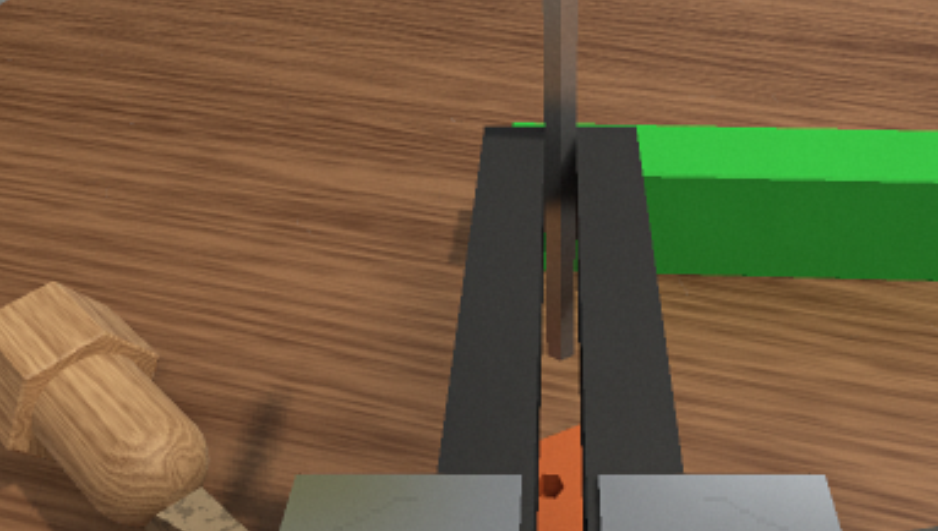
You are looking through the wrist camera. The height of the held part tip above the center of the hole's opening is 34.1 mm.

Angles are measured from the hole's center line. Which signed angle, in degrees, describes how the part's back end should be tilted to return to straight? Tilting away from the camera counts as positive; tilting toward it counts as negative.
-3°
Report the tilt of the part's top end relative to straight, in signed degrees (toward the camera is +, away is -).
-3°
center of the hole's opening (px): [549, 486]
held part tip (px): [560, 351]
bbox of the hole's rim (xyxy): [534, 474, 564, 498]
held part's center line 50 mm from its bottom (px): [560, 53]
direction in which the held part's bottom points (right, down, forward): [0.00, 0.84, 0.55]
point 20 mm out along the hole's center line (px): [547, 412]
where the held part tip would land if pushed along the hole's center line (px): [561, 484]
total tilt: 3°
